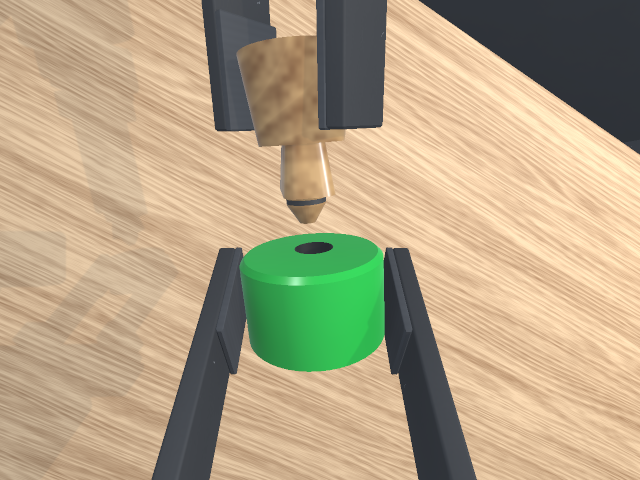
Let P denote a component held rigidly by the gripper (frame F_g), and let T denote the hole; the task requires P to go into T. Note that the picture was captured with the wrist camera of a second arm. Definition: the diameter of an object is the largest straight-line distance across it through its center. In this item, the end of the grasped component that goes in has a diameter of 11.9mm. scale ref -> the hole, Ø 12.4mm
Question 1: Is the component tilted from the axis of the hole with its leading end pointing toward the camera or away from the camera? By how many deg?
0°

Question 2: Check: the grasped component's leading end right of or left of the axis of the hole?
left

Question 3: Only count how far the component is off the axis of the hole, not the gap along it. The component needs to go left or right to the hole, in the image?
Right
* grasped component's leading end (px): (307, 221)
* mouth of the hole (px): (313, 247)
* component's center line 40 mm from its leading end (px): (296, 80)
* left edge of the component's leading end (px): (299, 222)
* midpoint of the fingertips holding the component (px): (296, 129)
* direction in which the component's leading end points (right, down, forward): [0.07, 0.96, 0.28]
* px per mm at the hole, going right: 3.1
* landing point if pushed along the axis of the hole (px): (309, 249)
